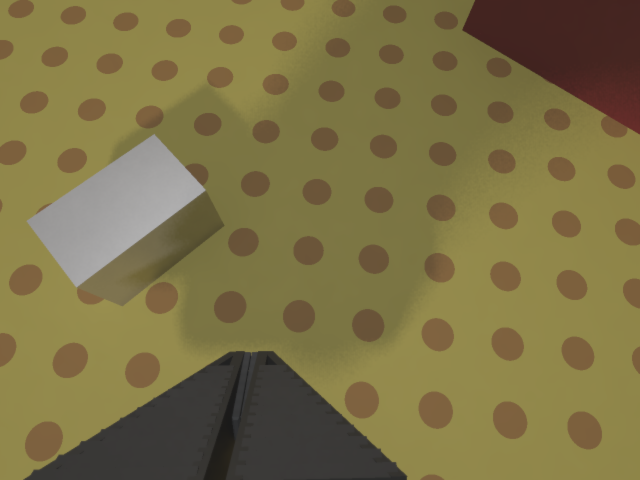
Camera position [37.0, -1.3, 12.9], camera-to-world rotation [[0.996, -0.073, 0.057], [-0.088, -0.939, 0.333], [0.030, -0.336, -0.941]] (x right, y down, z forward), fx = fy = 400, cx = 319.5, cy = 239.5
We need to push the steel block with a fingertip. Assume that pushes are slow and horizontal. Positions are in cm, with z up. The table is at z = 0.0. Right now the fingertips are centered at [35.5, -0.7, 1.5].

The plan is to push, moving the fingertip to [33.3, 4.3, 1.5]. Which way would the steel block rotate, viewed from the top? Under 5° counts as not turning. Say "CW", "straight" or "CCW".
CCW
